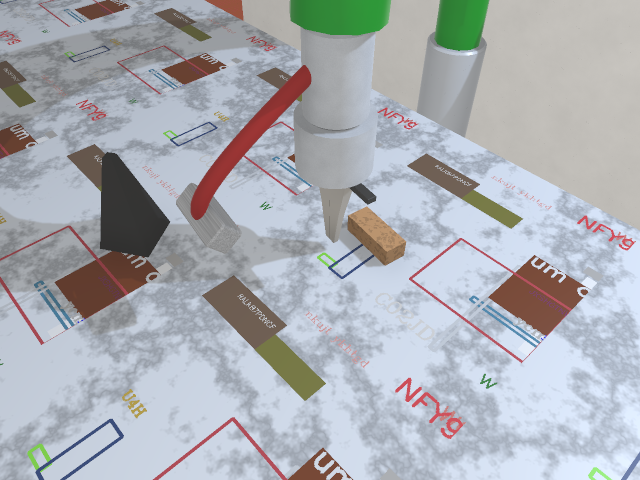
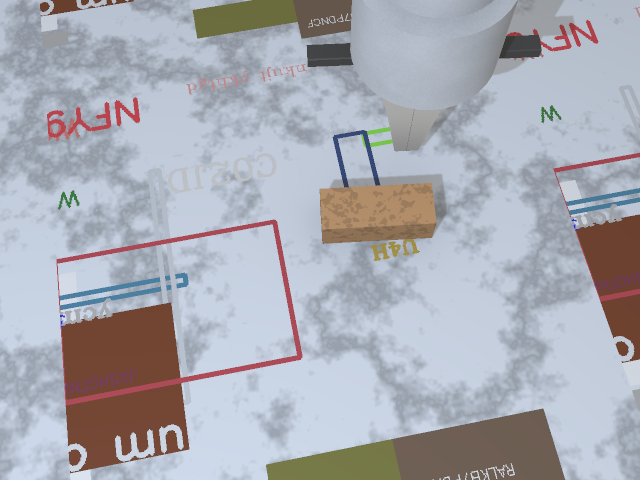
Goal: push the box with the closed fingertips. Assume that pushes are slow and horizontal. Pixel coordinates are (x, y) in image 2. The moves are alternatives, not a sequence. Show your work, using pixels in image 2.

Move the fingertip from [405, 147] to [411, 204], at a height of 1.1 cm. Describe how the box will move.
Center of mass: [376, 213]
Looking along the push, its line passes 2.0 cm left of the center of mass.
Pushing on the left turns it clockwise.
Answer: It slides, and turns clockwise by about 15° (seen from above).

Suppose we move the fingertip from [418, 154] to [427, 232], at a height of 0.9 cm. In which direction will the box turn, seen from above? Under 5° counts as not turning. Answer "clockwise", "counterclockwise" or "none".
Center of mass: [376, 213]
Looking along the push, its line passes 2.7 cm left of the center of mass.
Pushing on the left turns it clockwise.
Answer: clockwise

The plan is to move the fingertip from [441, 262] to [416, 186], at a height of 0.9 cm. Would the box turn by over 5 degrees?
Center of mass: [376, 213]
Looking along the push, its line passes 2.6 cm right of the center of mass.
Pushing on the right turns it counterclockwise.
Answer: Yes

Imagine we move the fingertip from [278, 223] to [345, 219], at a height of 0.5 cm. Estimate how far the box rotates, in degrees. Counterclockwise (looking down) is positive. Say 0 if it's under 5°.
Center of mass: [376, 213]
The line of the push goes through the center of mass.
That leaves almost no lever to turn it.
Answer: 0

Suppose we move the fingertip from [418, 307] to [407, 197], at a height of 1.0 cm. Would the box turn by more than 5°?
Center of mass: [376, 213]
Looking along the push, its line passes 1.8 cm right of the center of mass.
Pushing on the right turns it counterclockwise.
Answer: Yes

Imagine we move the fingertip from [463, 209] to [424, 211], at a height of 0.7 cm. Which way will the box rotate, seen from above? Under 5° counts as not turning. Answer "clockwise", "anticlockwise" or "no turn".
Center of mass: [376, 213]
Looking along the push, its line passes 0.1 cm right of the center of mass.
That leaves almost no lever to turn it.
Answer: no turn

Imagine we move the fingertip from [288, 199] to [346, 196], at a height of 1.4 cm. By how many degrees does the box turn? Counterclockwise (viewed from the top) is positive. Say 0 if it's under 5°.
Center of mass: [376, 213]
Looking along the push, its line passes 0.9 cm left of the center of mass.
Pushing on the left turns it clockwise.
Answer: -9
